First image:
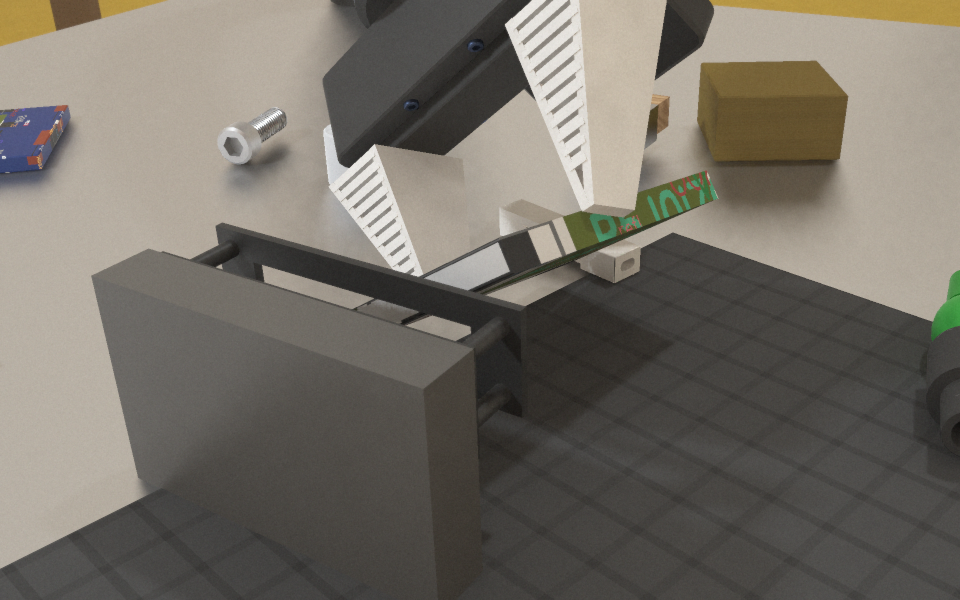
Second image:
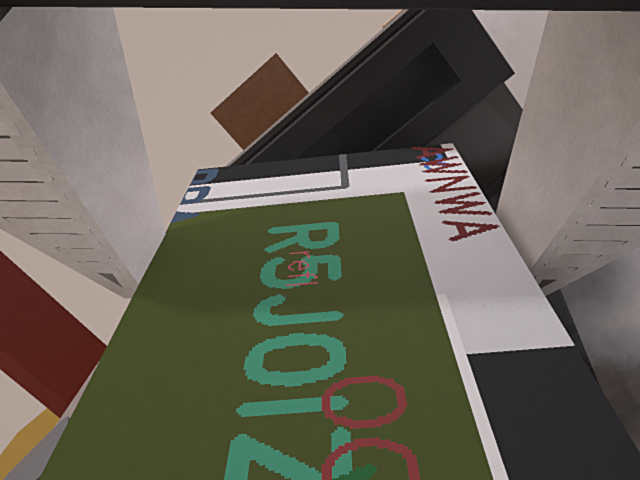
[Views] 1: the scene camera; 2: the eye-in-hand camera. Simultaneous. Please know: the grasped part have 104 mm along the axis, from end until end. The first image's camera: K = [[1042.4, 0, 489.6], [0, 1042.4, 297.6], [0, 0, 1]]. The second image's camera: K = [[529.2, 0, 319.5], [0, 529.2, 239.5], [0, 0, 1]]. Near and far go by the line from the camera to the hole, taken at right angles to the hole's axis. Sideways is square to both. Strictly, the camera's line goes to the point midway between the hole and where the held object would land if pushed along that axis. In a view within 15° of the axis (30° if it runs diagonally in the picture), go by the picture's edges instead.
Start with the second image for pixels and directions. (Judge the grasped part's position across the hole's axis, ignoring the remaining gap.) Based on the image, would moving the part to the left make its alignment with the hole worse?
Yes

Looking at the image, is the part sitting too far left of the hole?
Yes

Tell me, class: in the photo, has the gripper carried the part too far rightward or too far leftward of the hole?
It has carried it too far leftward.

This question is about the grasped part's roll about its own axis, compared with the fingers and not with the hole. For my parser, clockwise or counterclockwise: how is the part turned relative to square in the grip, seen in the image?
counterclockwise

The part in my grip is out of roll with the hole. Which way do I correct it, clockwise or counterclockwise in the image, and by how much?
Counterclockwise, by 33.8°.

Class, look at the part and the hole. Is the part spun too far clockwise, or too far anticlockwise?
clockwise

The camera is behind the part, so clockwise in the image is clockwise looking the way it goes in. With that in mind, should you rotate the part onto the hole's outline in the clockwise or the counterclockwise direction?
Rotate it in the counterclockwise direction.

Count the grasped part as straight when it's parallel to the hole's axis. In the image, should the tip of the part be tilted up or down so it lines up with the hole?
down

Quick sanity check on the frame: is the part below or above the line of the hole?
Below
